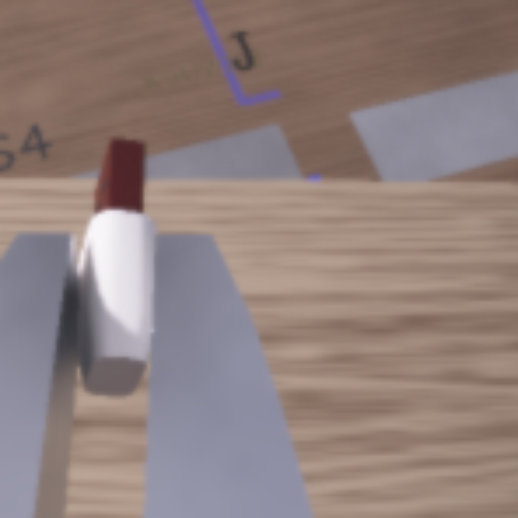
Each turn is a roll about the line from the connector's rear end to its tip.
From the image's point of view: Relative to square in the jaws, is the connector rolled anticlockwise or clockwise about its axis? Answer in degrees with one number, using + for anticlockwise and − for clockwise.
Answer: -15
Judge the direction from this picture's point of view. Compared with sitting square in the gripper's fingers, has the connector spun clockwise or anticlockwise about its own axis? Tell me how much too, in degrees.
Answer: clockwise, 15°
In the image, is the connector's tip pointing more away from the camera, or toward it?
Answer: away
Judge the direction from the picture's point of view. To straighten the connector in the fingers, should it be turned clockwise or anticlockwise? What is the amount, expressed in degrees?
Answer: anticlockwise, 15°
